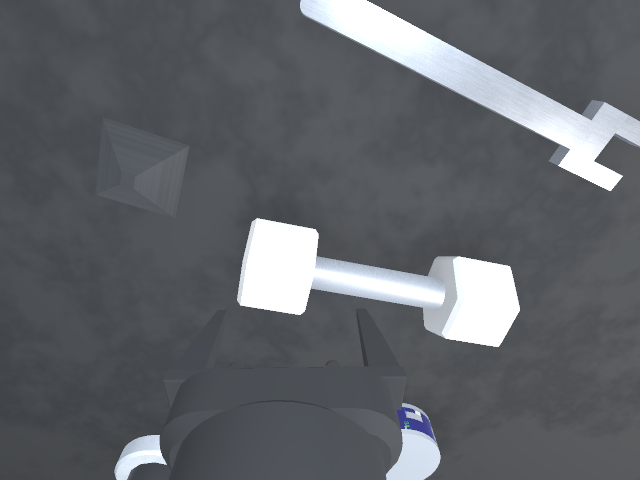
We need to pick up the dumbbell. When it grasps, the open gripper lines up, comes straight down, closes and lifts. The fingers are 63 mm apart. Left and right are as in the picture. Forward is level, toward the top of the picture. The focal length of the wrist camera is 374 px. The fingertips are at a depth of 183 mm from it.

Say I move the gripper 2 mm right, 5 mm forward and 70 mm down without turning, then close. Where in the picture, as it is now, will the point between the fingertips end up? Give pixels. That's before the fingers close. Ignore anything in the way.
(299, 238)

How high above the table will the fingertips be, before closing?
47 mm

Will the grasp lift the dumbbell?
No

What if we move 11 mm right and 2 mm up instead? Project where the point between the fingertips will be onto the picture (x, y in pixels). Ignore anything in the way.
(314, 314)

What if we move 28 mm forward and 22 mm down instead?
(292, 241)

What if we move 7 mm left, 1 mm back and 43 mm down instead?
(283, 268)

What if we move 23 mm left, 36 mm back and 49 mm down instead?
(262, 310)
